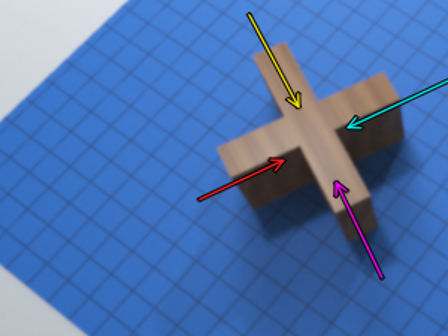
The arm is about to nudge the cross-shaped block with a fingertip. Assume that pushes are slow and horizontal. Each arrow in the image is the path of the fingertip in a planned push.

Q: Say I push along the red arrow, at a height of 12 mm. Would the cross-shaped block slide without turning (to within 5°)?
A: Yes.
